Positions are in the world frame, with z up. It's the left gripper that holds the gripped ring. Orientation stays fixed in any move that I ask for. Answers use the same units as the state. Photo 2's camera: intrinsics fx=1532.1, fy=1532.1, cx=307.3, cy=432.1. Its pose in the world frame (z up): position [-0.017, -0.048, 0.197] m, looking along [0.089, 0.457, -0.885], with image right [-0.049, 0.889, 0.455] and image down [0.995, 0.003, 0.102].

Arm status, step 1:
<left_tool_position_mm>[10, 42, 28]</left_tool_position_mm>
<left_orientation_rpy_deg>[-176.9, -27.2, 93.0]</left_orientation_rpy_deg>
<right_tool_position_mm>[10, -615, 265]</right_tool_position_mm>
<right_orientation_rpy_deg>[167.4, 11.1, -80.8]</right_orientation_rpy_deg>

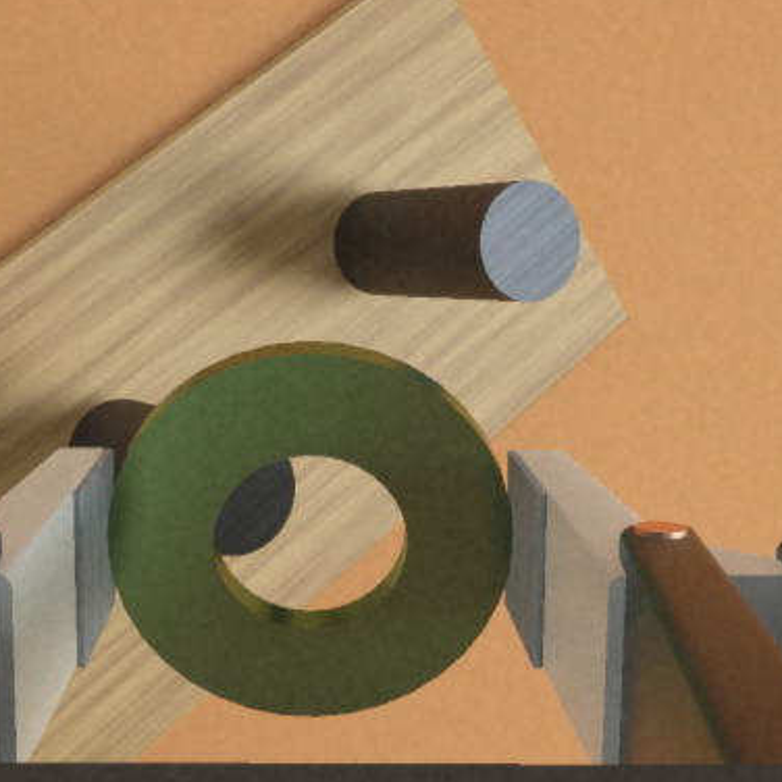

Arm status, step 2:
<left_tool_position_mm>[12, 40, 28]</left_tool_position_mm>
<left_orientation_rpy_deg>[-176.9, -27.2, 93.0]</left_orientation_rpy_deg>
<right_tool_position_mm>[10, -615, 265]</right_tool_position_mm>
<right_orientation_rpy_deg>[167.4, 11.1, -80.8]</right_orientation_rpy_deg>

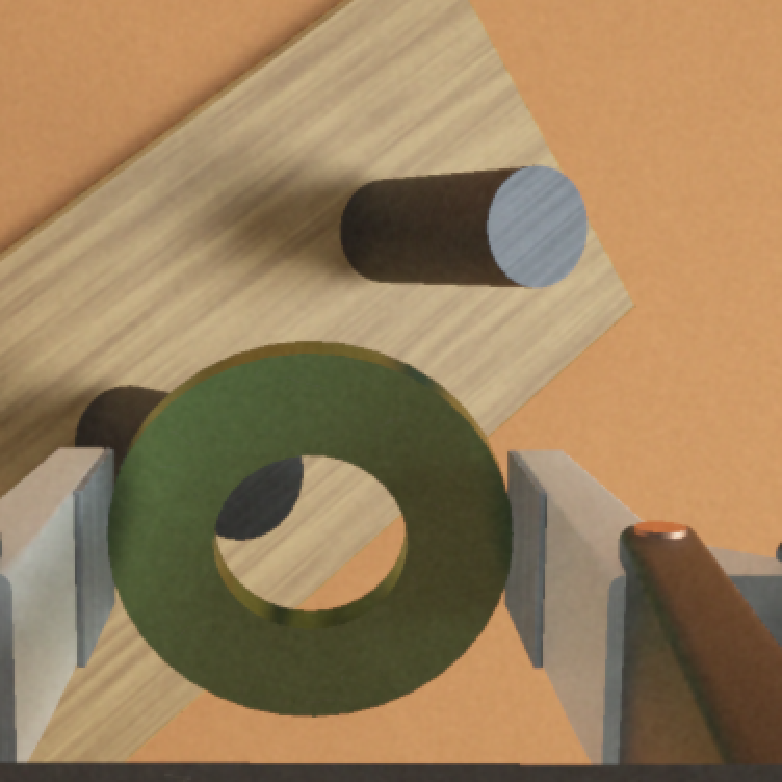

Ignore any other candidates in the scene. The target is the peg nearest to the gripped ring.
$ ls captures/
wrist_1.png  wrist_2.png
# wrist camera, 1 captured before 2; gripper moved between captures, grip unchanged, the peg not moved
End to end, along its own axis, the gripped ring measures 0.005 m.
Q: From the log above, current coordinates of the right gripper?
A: [10, -615, 265]

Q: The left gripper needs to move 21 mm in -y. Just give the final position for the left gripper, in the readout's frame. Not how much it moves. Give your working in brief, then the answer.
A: Now at [12, 40, 28]
Move by [0, -21, 0]
x: 12 + 0 = 12
y: 40 - 21 = 19
z: 28 + 0 = 28
=> [12, 19, 28]

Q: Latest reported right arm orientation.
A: [167.4, 11.1, -80.8]
